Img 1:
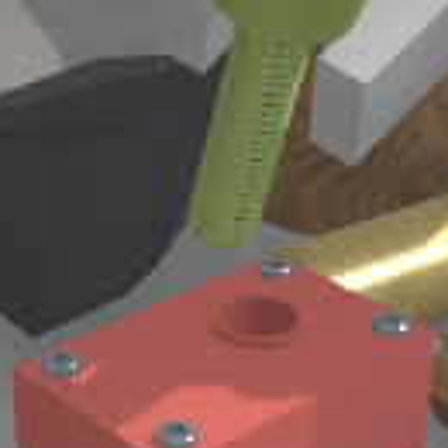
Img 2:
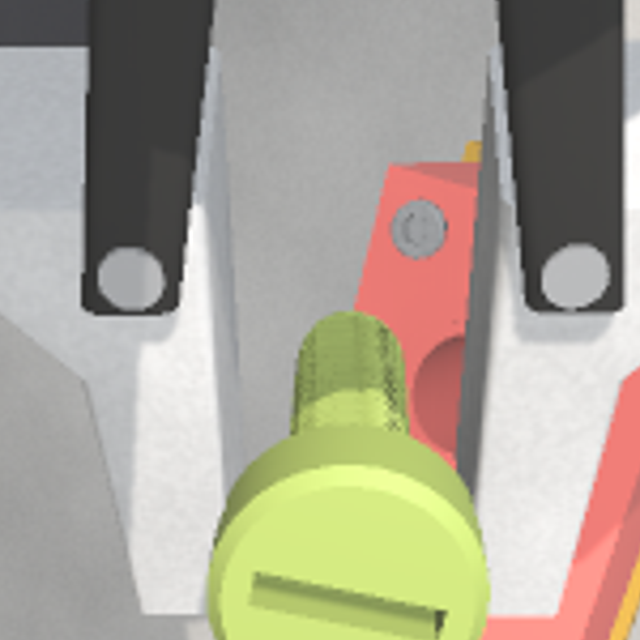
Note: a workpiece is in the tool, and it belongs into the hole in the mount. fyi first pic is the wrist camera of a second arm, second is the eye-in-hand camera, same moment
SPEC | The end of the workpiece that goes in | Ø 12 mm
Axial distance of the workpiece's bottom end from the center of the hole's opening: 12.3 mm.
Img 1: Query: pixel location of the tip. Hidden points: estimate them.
[221, 224]
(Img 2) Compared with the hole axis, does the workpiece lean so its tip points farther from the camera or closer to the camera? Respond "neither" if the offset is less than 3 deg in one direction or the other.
Farther
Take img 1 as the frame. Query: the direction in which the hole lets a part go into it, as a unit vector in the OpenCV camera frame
[-0.02, 0.88, 0.48]
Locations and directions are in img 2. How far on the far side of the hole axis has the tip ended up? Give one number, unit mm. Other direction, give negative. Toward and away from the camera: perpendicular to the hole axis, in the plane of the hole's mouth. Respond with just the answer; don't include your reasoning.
8
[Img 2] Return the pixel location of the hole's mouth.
[468, 396]
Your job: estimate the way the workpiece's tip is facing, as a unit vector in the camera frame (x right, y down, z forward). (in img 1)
[-0.17, 0.65, 0.74]
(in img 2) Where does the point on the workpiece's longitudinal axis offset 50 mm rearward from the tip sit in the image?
[348, 561]
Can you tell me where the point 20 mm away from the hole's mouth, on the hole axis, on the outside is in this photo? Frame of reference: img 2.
[419, 421]
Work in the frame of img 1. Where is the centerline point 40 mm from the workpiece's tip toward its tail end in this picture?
[272, 40]
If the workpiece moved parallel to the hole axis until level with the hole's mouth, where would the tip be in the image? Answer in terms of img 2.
[384, 351]
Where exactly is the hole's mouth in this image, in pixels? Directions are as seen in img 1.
[258, 316]
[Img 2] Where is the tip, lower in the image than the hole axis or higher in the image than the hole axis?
Higher
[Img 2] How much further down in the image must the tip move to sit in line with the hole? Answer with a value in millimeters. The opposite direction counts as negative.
8
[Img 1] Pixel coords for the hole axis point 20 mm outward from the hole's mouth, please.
[262, 208]
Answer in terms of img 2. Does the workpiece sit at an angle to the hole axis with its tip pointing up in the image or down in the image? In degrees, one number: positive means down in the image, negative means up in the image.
-18.2
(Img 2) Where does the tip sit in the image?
[350, 363]
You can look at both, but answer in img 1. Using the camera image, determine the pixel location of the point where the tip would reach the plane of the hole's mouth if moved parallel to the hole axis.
[220, 288]
